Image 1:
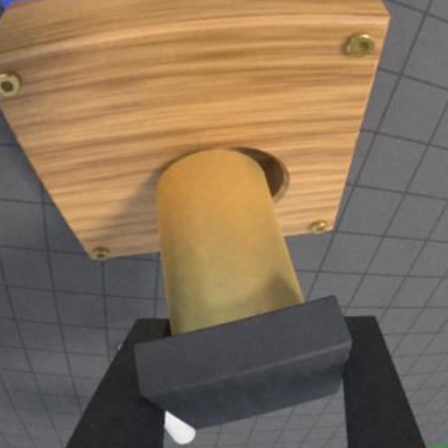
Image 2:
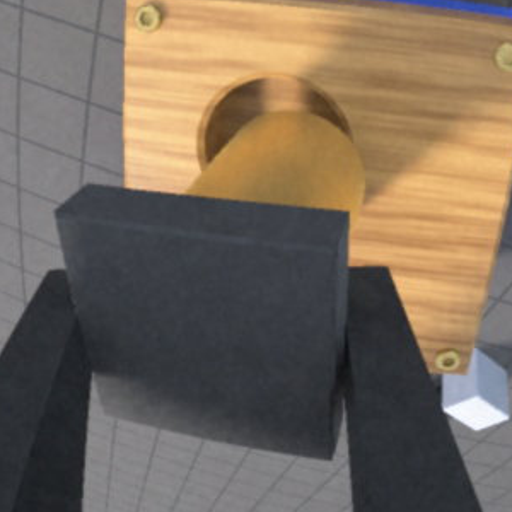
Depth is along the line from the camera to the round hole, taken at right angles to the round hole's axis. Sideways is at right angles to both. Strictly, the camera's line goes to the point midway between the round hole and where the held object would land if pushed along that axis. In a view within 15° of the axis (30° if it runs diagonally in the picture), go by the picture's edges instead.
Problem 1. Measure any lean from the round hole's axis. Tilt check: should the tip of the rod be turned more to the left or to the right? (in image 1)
right

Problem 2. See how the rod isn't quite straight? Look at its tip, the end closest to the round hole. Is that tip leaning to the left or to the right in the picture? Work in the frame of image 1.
Left

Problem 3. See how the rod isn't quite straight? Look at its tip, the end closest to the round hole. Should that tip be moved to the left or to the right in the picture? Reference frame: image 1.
Right

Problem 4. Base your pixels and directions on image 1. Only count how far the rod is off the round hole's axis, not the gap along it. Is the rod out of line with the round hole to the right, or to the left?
left

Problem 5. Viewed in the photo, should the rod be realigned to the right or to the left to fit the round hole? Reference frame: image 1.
Right

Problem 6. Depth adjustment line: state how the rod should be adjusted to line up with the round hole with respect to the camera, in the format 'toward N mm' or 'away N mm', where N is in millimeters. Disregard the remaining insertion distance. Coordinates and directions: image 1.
away 4 mm

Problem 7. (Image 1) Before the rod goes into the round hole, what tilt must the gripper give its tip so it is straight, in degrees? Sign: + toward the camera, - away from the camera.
+5°
